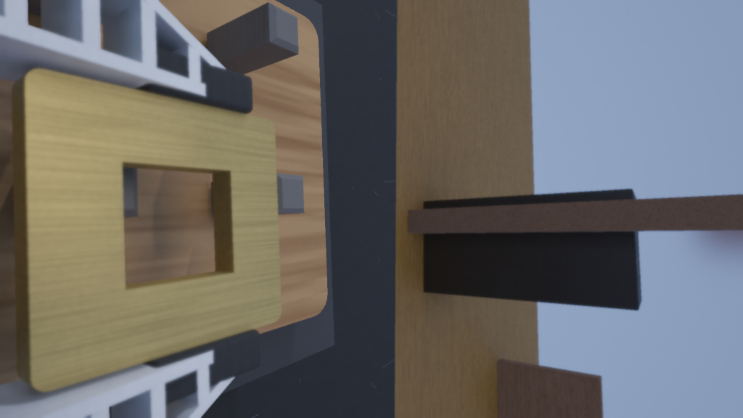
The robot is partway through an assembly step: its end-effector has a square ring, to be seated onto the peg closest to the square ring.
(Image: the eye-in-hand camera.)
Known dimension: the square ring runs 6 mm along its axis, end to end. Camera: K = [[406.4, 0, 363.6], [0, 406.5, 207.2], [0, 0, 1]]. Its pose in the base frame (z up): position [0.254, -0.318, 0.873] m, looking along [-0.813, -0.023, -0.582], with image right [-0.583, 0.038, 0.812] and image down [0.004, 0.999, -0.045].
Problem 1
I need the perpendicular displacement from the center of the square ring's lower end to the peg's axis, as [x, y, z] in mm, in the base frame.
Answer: [6.3, -6.9, 0.0]
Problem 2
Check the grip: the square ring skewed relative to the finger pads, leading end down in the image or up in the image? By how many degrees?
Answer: 0°
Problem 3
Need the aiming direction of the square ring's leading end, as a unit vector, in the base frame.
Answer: [0.00, 0.00, -1.00]
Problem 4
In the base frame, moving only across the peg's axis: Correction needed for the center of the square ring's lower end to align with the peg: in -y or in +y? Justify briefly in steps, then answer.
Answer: Move down in the image ≈ -7.5 mm, along [-0.10, 1.00, 0.00]
Move away from the camera ≈ -5.6 mm, along [-1.00, -0.10, 0.00]
y: -7.5 × 1.0 + -5.6 × -0.1 = -6.9 mm
So: -y
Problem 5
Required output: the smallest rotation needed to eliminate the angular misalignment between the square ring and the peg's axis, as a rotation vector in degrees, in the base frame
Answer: [0, 0, 0]
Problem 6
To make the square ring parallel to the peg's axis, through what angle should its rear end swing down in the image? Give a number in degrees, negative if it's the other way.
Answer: 0
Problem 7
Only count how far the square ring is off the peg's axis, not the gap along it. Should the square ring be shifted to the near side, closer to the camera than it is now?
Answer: Yes
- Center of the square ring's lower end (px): [165, 224]
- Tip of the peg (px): [110, 187]
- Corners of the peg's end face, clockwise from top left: [84, 163], [132, 167], [133, 209], [85, 209]
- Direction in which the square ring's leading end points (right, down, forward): [-0.81, 0.05, 0.58]
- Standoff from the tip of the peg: 6.7 mm
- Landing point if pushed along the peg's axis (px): [147, 224]
